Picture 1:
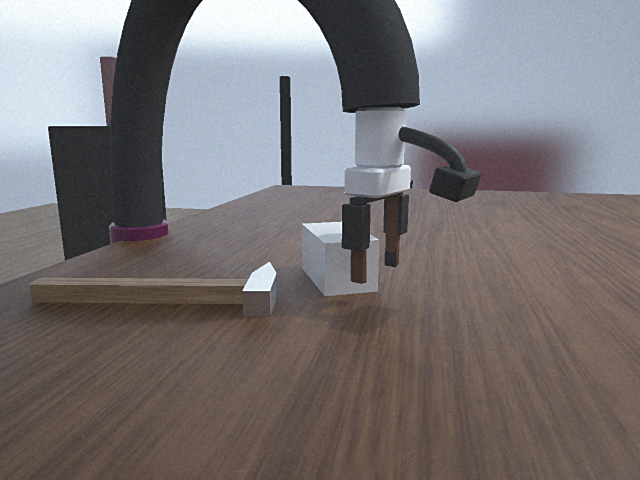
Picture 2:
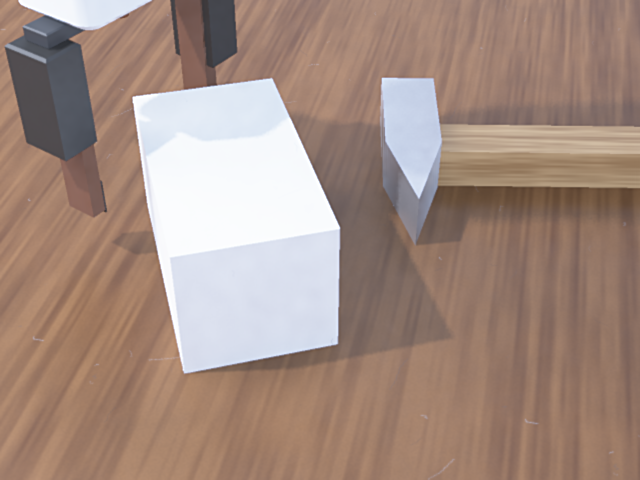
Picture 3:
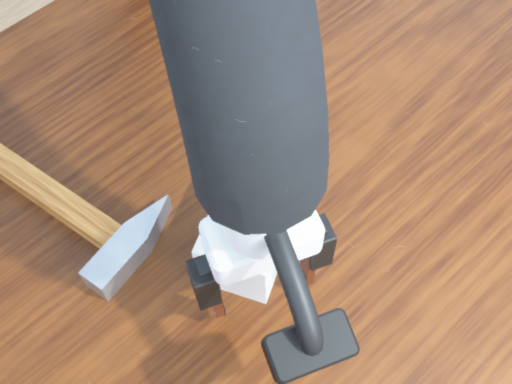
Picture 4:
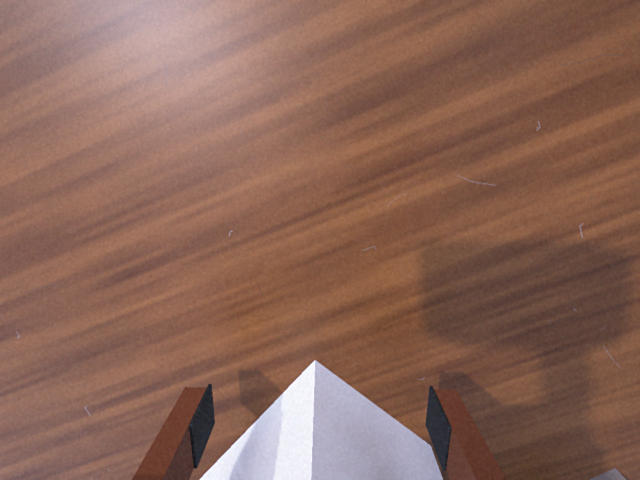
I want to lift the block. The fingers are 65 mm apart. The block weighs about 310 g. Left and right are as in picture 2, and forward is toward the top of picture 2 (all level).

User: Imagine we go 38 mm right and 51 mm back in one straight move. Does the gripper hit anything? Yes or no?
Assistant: Yes
